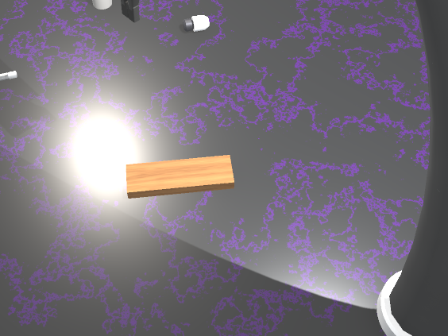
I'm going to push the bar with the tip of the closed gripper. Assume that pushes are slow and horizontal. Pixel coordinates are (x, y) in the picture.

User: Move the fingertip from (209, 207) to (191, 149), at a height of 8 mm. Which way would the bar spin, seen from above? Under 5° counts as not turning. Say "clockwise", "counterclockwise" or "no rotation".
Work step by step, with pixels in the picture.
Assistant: In the picture, it goes mostly up.
The center of mass is at (179, 176).
The push's line passes right of the center of mass.
Pushing up, right of the center of mass, turns it counterclockwise.
Answer: counterclockwise
